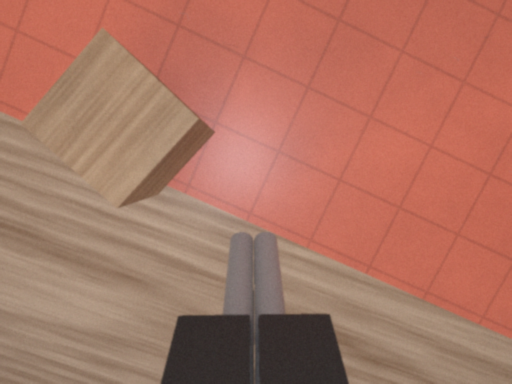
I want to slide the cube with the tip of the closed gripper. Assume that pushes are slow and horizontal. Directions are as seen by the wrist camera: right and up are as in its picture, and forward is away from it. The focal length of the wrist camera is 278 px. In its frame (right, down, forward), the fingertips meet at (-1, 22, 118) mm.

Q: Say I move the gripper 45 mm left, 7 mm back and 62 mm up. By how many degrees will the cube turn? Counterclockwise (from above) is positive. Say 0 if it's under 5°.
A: 40

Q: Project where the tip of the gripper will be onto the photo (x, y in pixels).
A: (141, 92)

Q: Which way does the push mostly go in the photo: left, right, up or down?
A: up
